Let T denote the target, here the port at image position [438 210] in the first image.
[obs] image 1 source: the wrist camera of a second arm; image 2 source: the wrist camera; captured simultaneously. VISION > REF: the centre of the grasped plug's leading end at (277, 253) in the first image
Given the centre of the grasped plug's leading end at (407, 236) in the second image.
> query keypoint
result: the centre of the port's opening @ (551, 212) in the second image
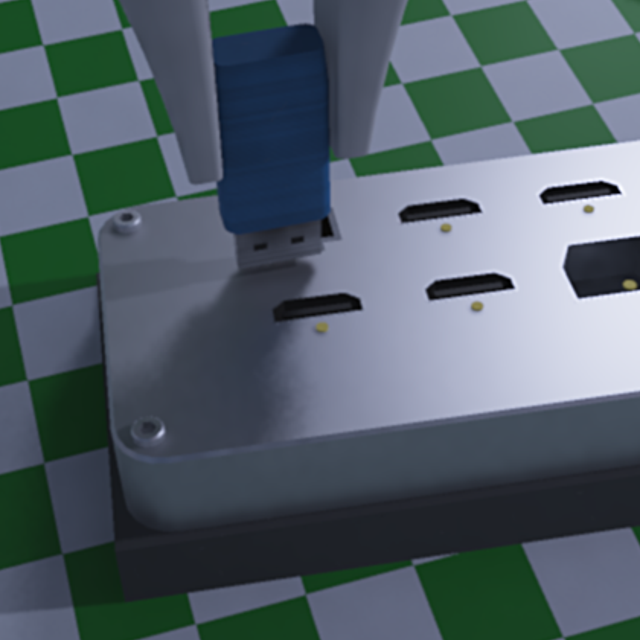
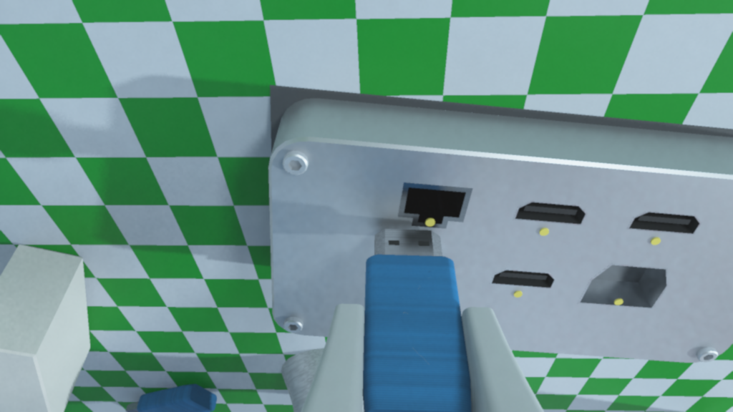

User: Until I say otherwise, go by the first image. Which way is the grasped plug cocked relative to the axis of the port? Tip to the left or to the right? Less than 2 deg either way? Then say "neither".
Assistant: neither
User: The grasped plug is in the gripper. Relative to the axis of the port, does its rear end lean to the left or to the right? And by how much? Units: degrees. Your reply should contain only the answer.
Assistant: 0 deg
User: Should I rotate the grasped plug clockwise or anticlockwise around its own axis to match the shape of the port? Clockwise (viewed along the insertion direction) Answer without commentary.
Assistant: clockwise
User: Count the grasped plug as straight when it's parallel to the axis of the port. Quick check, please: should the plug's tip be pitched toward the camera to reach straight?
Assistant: Yes
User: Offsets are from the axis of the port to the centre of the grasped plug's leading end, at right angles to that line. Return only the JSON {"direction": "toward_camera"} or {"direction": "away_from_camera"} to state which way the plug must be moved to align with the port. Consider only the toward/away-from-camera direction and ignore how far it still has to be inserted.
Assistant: {"direction": "away_from_camera"}
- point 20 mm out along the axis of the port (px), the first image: (443, 113)
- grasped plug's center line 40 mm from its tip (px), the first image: (265, 49)
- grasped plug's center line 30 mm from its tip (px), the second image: (414, 359)
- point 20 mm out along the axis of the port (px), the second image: (580, 283)
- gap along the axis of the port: 0.19 cm
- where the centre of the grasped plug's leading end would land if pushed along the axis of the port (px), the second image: (406, 230)
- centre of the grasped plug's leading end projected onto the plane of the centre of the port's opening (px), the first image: (277, 262)
